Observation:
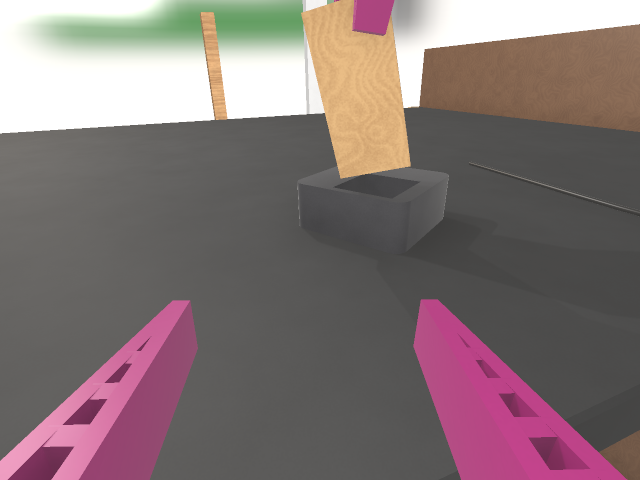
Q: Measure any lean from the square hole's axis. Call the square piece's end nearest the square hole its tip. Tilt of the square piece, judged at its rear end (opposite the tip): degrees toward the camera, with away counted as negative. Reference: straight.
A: 7°
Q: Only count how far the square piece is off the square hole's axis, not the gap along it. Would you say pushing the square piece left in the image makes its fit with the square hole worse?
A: Yes
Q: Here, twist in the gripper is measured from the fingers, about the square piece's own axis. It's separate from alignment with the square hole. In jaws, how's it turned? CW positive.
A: +20°
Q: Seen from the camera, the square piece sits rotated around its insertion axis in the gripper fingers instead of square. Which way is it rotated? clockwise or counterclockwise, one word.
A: clockwise
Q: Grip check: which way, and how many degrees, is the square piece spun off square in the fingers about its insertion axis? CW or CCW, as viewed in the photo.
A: CW 20°
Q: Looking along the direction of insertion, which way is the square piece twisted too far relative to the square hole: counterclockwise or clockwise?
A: counterclockwise
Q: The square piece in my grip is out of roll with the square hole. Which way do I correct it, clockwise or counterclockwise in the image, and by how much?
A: Clockwise, by 26°.
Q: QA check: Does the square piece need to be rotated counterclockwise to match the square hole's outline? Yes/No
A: No
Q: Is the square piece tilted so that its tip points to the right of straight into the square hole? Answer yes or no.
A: yes
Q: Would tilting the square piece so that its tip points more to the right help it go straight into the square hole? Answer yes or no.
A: no
